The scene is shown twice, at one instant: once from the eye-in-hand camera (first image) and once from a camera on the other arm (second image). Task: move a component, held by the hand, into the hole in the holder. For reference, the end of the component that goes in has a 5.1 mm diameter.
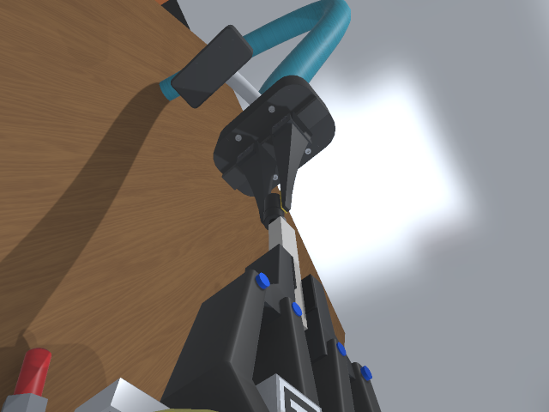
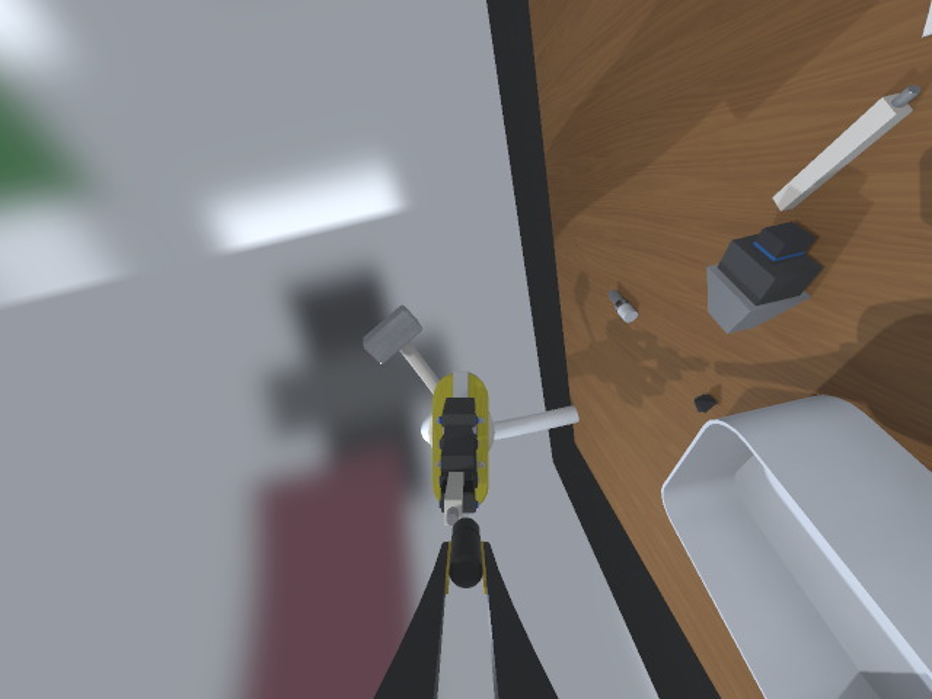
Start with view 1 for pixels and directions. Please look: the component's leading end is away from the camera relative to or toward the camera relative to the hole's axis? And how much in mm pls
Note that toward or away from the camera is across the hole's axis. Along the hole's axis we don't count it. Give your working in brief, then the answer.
View 1: leading end at (281, 220), hole at (274, 223)
View 2: leading end at (452, 519), hole at (466, 530)
Let g be the gap along the axis, d the offset away from view 1's camera, and s the offset to the right in view 1
s ≈ 3.4 mm
In view 1 it looks -1.2 mm out along the axis: 0.5 g + 0.87 d - 0.01 s = -1.2
In view 2 it looks 3.9 mm out along the axis: 0.46 g - 0.69 d - 0.55 s = 3.9
Solving: g = 5.7 mm, d = -4.6 mm
=> 4.6 mm toward

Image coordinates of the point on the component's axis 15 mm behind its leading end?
(282, 237)

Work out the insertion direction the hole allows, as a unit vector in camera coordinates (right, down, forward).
[-0.01, -0.46, 0.89]

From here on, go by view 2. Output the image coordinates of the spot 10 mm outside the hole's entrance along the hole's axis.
(466, 518)

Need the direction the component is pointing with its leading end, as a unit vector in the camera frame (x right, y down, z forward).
[-0.01, -0.03, -1.00]

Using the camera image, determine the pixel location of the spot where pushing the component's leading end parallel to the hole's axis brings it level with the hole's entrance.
(451, 527)

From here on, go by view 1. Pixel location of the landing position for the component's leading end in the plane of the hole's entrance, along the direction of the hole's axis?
(280, 215)

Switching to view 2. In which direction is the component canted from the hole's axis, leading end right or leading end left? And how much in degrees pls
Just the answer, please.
0°
